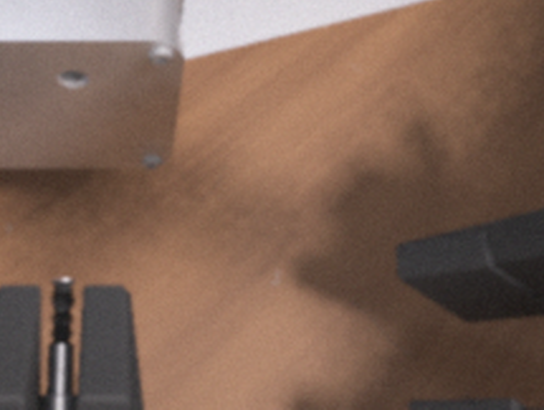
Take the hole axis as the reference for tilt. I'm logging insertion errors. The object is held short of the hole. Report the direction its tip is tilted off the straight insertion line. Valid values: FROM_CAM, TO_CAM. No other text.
TO_CAM
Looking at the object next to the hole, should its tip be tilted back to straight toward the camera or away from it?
Its tip should be tilted back away from the camera.
